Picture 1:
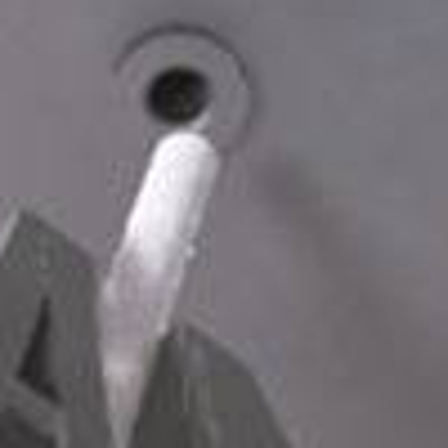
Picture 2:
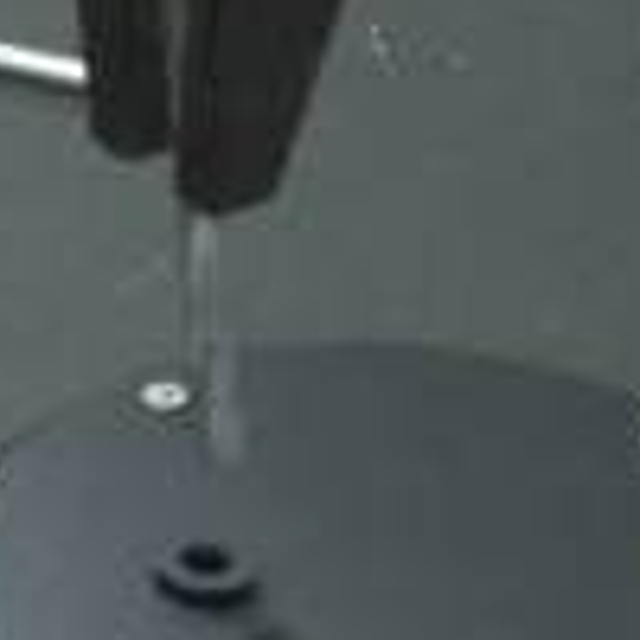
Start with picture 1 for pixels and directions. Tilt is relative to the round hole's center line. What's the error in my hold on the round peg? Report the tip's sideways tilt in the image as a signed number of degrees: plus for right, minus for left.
9°
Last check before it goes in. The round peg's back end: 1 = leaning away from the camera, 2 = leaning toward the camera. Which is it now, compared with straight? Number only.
2
